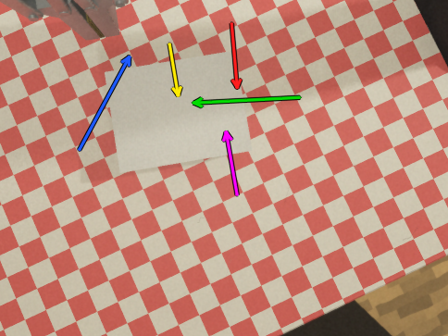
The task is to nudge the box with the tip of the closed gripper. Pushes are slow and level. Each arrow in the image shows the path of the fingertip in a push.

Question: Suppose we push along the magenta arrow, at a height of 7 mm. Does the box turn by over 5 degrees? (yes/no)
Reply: yes

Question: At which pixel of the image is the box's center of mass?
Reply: (179, 113)
